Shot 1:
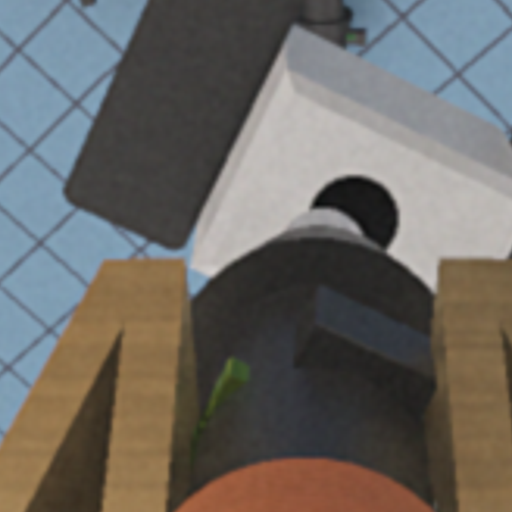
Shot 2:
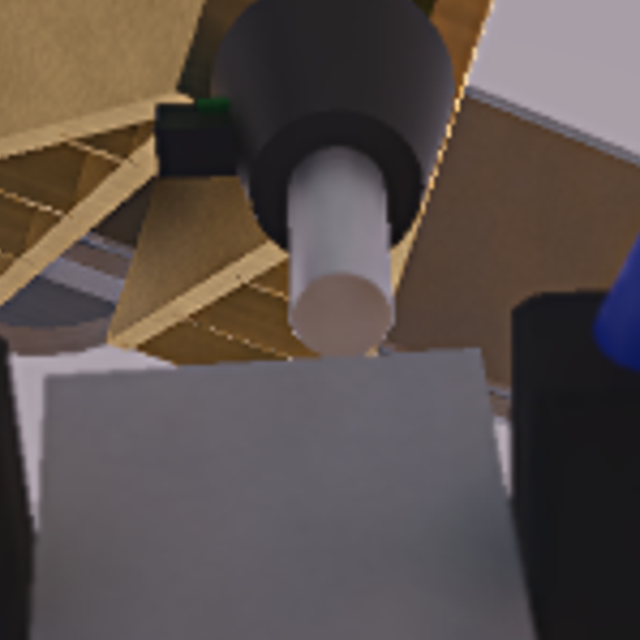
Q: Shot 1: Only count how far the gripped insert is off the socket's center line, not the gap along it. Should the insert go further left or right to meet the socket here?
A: right
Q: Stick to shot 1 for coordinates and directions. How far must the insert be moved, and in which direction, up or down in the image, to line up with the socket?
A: 1 mm down
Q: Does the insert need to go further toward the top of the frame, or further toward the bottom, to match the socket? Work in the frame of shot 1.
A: Further toward the bottom
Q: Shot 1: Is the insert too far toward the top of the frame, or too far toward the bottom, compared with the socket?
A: Too far toward the top
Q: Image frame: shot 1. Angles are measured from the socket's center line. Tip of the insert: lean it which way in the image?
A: Left
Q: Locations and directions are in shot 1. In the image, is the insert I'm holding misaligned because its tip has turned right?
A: Yes
